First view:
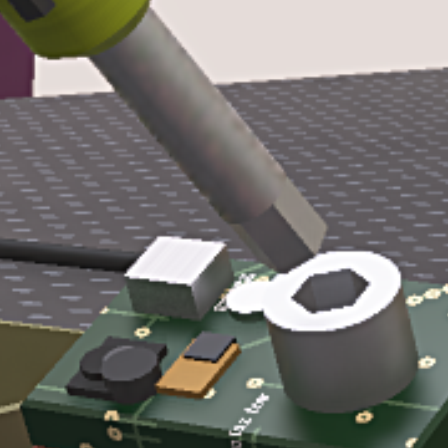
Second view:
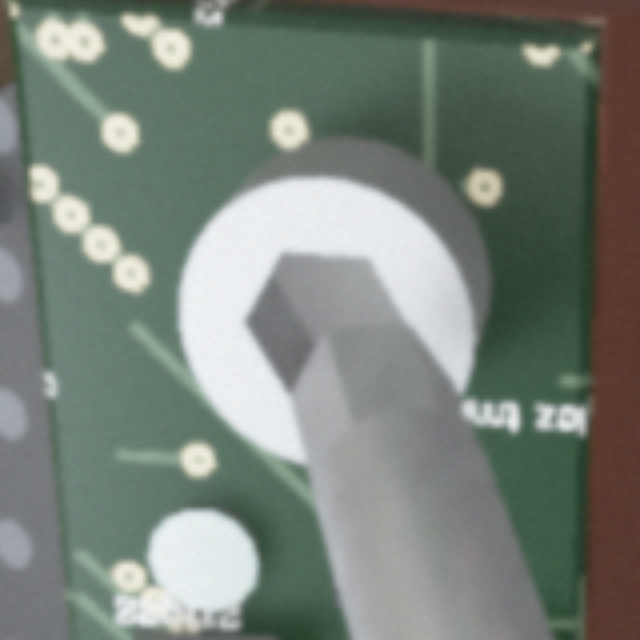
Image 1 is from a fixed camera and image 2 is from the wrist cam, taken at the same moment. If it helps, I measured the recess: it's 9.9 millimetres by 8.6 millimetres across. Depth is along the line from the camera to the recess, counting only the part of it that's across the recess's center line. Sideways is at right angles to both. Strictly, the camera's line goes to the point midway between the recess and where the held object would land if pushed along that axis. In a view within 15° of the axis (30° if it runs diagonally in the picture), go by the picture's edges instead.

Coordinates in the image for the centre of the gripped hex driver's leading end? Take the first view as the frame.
(297, 248)
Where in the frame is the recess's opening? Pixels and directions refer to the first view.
(330, 290)
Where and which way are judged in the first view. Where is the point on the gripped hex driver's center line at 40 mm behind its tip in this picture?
(110, 21)
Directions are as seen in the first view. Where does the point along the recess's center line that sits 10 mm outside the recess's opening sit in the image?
(313, 221)
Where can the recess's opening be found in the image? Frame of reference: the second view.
(328, 328)
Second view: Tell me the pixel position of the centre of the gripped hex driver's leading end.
(371, 386)
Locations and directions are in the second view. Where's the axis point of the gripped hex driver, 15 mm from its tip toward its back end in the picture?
(420, 540)
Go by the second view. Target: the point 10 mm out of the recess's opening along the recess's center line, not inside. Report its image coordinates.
(301, 378)
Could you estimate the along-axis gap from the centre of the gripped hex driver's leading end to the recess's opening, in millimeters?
8.4 mm
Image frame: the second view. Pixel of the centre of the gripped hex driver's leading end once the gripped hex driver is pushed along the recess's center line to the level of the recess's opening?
(389, 343)
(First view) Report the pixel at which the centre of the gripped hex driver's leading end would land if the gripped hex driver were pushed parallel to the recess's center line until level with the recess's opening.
(312, 306)
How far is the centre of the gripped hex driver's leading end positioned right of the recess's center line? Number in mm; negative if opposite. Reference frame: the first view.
-2.6
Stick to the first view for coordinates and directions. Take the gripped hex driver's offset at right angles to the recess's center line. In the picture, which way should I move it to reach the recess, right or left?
right
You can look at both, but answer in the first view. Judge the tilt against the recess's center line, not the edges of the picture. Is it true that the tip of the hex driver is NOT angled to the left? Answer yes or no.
yes
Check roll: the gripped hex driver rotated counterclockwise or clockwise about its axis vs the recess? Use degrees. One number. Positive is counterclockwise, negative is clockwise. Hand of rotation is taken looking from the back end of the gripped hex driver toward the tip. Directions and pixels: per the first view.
3
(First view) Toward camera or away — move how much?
2.5 mm away from the camera.
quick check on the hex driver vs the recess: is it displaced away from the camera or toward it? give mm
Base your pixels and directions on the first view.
toward the camera, 2.5 mm
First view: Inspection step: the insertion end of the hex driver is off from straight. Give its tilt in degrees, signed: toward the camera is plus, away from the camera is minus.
-5°
